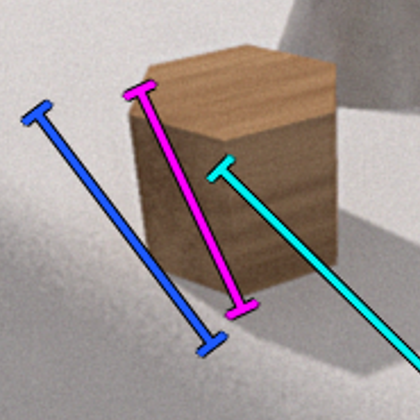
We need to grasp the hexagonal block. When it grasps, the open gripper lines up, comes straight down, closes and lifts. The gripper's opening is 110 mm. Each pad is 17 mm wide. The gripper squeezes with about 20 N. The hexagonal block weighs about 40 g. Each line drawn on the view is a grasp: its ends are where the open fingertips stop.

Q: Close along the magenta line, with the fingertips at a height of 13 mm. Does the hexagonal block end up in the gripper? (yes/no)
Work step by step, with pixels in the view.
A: Open fingertips: (139, 90) and (242, 309)
Way in: clear.
The fingers overlap it by 26 mm from their tips.
Width at the pads: 44 mm
Once gripped, the pads press on it head-on.
Weight: about 40 g
Center of mass: (242, 164), 14 mm horizontally from the middle of where it's gripped
The pads can hold that.
Answer: yes
